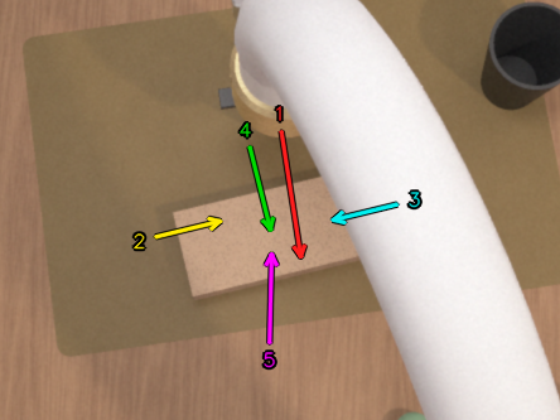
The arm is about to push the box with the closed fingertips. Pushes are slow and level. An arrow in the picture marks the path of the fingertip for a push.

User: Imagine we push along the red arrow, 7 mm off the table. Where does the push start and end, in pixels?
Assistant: From [281, 131] to [300, 256]

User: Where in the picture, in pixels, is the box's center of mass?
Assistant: [269, 236]

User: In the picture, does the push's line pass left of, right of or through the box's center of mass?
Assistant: Right of it

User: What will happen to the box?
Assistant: It slides, and turns clockwise by about 35° (seen from above).
